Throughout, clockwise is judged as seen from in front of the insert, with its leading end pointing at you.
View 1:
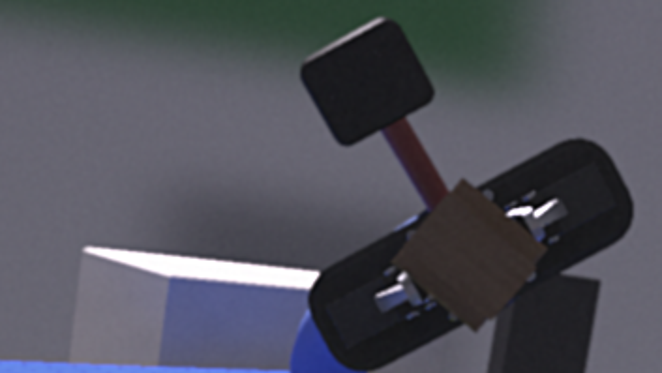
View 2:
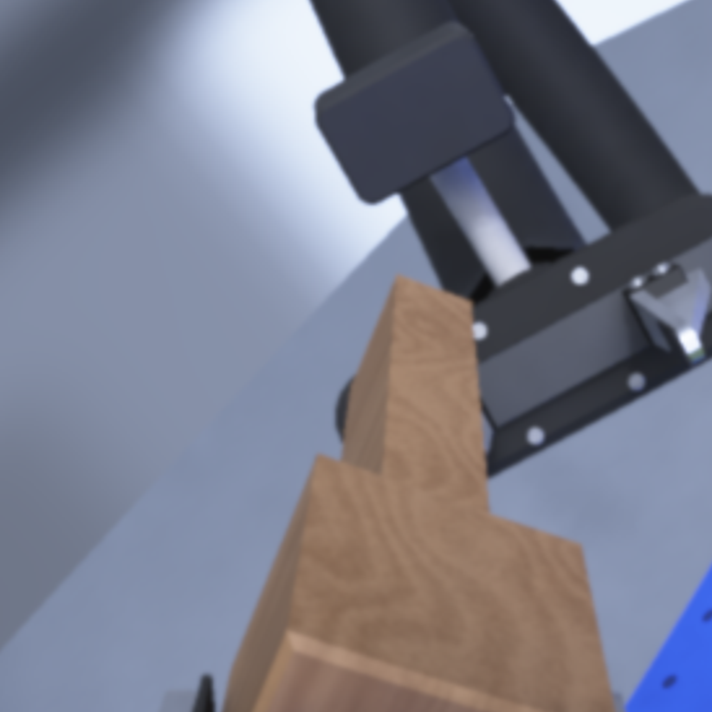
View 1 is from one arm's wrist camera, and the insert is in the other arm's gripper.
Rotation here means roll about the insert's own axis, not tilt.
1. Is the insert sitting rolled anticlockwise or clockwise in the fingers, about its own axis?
Anticlockwise

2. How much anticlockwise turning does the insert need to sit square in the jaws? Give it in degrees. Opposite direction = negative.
-21.6
